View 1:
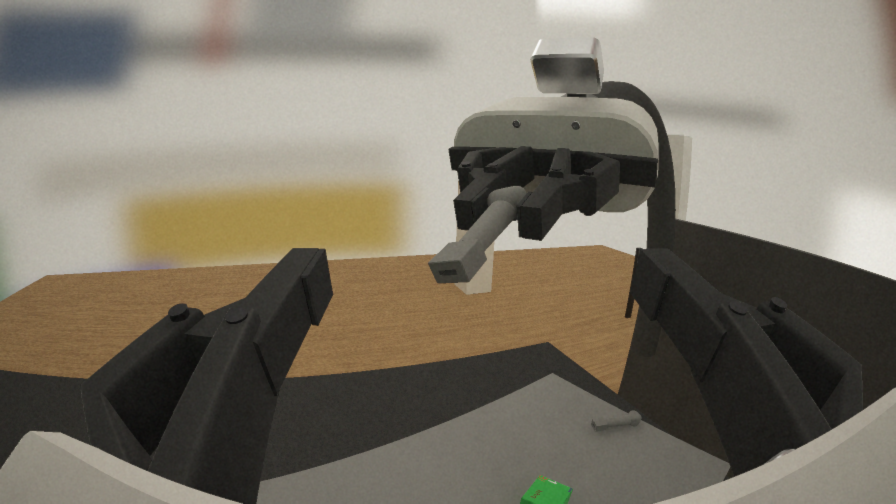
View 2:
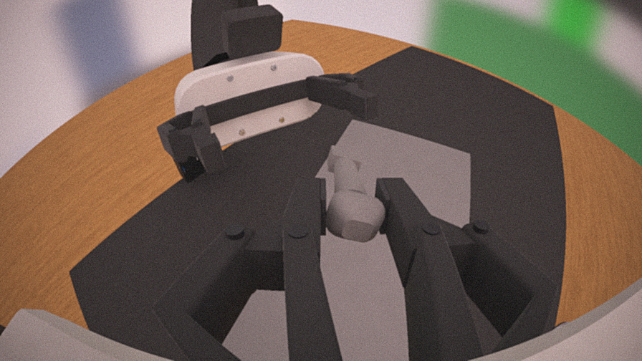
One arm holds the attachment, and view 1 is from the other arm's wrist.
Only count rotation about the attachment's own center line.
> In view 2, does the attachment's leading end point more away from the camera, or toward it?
away

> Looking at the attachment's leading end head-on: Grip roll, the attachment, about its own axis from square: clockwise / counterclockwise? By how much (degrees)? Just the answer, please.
16 deg counterclockwise
